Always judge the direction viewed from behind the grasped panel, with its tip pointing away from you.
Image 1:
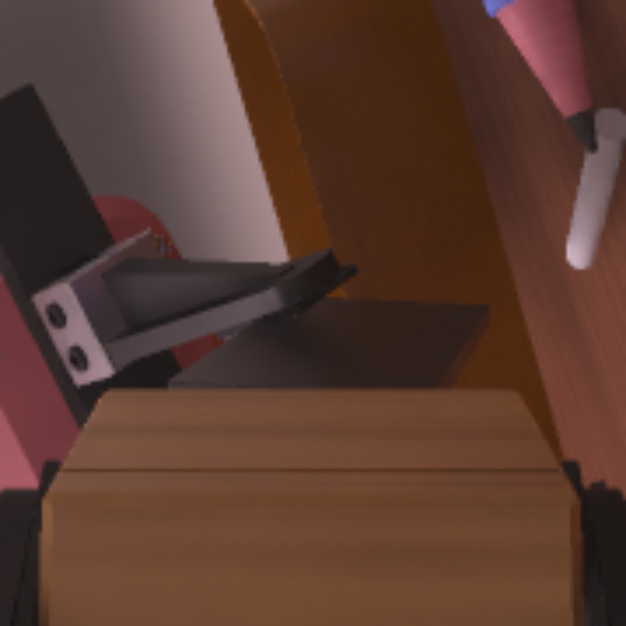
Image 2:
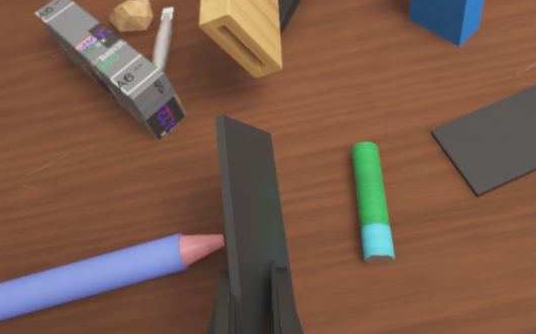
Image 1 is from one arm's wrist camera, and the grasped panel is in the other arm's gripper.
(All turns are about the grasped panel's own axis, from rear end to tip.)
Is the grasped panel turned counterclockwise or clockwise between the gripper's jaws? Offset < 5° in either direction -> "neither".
Counterclockwise
